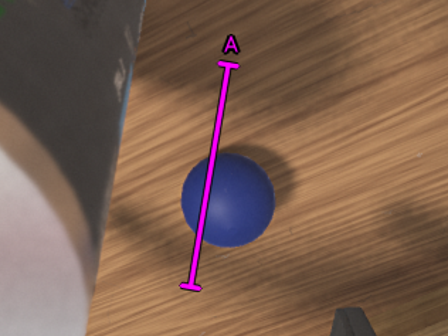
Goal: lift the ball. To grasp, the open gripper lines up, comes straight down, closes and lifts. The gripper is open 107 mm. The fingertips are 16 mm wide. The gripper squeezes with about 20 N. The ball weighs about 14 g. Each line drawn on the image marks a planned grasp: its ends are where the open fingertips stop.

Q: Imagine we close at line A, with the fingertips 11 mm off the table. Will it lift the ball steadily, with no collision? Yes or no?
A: Yes
